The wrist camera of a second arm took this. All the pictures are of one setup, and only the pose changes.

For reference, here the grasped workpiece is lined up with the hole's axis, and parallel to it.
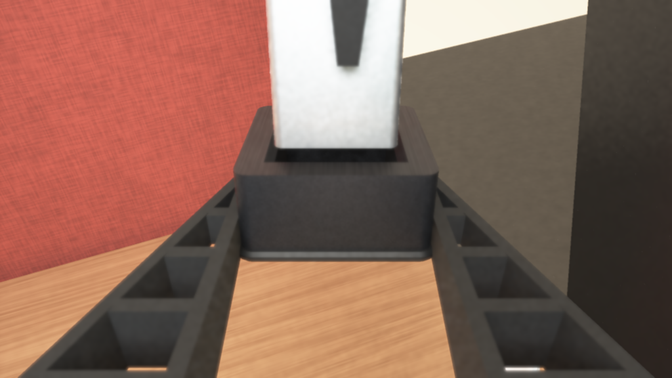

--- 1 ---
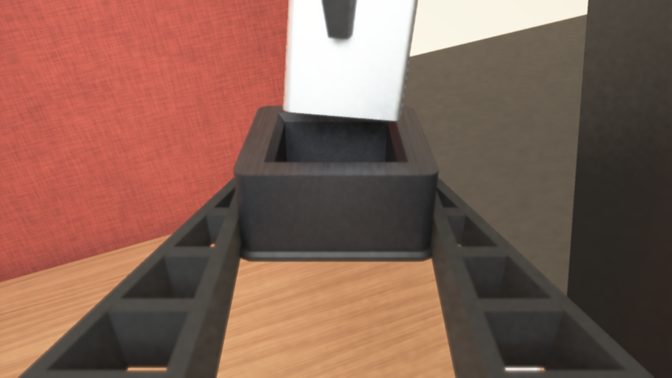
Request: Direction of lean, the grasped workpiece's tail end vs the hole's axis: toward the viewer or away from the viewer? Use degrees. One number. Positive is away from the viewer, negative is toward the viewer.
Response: 4
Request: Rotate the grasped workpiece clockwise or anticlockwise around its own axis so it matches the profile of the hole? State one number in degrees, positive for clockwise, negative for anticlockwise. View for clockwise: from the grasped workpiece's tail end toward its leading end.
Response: 1
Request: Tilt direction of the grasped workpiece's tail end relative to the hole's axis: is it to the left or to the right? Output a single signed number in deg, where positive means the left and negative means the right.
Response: -5
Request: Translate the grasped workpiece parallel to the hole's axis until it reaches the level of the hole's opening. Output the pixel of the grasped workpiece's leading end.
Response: (340, 124)

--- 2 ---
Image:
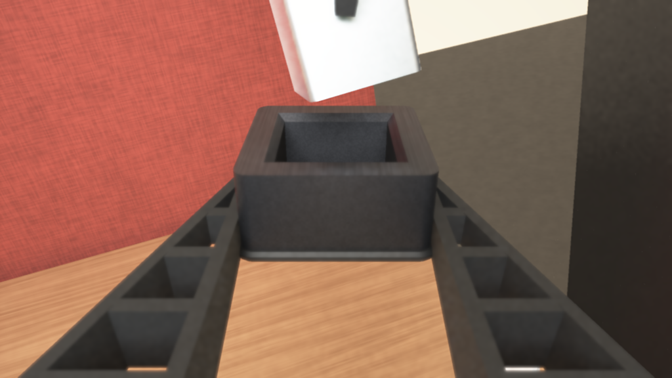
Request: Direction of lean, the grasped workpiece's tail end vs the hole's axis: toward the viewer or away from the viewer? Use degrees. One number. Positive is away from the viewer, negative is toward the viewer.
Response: 8
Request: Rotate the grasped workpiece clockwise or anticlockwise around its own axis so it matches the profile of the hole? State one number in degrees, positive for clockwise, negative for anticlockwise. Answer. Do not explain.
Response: 14
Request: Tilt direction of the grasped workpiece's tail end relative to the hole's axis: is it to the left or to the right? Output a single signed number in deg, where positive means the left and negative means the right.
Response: 14
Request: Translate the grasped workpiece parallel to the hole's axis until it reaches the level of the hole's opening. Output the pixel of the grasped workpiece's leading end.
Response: (352, 121)

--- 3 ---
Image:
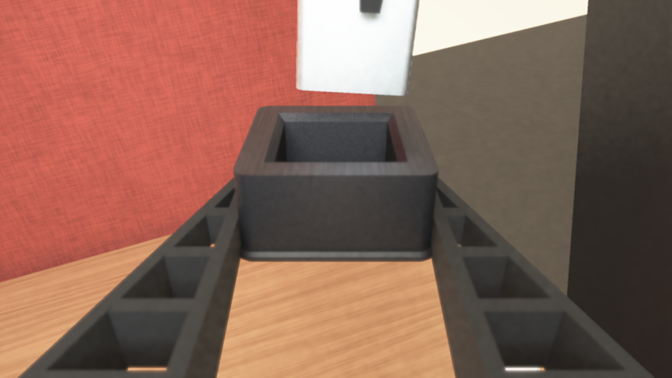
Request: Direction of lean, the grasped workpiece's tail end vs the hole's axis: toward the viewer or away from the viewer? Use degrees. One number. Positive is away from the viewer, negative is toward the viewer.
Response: 0
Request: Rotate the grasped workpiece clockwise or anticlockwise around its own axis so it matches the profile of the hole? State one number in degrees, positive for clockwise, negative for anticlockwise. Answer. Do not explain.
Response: 0
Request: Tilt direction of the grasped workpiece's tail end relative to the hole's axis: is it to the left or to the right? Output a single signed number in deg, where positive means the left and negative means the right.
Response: -3
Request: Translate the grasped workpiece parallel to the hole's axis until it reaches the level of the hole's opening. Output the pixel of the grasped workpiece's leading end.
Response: (350, 113)

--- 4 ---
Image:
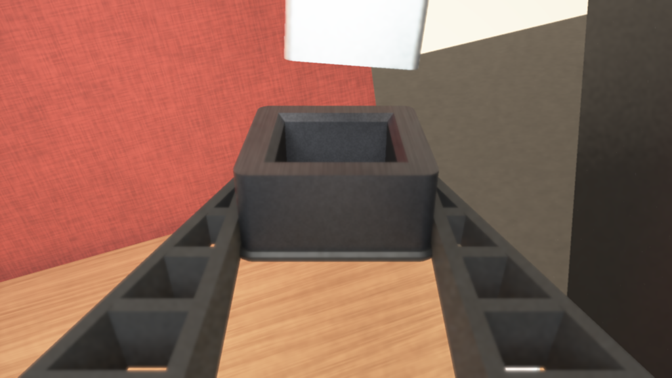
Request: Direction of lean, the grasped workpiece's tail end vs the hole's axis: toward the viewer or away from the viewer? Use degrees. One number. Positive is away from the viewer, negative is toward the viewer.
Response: 0
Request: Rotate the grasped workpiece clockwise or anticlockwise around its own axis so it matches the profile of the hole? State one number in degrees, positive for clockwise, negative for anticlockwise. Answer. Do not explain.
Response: 0
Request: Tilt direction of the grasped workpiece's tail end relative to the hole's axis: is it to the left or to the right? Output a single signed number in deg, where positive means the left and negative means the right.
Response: -4
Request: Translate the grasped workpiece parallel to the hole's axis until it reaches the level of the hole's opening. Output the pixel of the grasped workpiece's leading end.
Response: (348, 137)

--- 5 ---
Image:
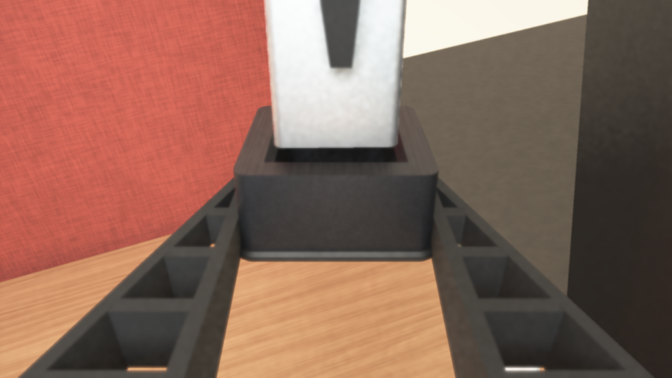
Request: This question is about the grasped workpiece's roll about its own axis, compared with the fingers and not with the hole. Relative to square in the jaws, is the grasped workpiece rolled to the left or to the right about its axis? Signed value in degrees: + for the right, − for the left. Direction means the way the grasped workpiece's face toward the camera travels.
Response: 5
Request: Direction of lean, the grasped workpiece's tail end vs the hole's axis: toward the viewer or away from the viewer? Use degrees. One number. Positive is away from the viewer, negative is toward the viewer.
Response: -3
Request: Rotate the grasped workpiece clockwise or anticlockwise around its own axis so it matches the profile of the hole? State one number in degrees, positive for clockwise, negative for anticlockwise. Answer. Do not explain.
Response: 1
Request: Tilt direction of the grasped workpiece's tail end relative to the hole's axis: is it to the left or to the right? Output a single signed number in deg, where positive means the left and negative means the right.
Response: 0
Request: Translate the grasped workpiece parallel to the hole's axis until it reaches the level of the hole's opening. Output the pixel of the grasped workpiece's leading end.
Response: (335, 135)

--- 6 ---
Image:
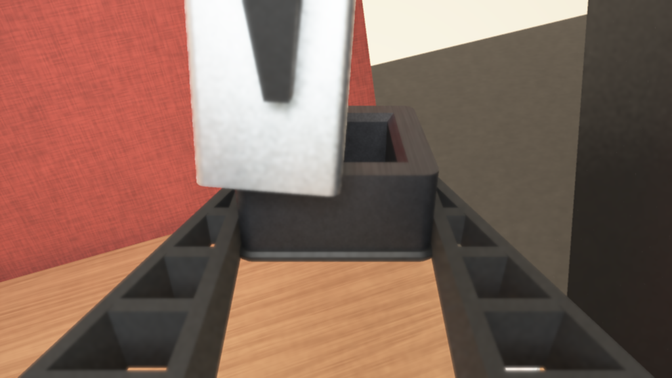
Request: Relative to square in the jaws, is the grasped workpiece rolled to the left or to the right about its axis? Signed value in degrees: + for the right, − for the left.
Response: 0
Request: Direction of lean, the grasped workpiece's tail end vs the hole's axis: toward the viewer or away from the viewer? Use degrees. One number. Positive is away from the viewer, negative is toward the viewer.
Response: 2
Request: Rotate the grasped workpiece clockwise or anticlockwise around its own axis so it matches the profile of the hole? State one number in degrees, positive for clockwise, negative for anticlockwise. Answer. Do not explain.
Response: -3
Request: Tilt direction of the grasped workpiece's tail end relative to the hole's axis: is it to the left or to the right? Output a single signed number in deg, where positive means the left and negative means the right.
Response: -4
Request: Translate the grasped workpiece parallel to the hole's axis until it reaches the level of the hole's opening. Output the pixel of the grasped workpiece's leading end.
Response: (278, 168)

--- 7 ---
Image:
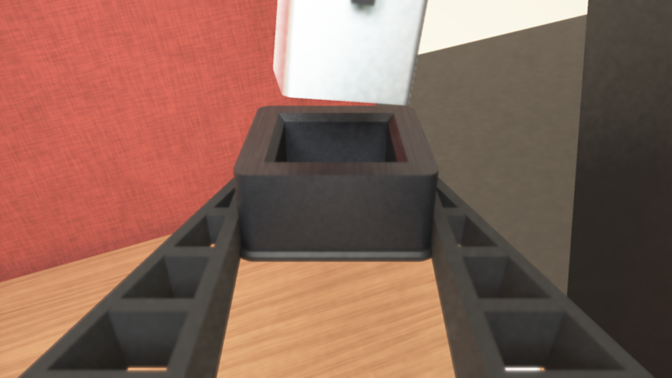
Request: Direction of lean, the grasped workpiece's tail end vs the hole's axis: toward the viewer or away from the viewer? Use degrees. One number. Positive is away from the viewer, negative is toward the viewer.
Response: 4
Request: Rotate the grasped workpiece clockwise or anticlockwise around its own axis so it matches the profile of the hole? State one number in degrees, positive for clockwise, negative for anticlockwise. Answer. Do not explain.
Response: 10
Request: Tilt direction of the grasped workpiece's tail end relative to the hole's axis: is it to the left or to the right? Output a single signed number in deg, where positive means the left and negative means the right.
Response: -7
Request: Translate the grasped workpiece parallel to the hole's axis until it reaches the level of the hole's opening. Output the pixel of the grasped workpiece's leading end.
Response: (336, 138)
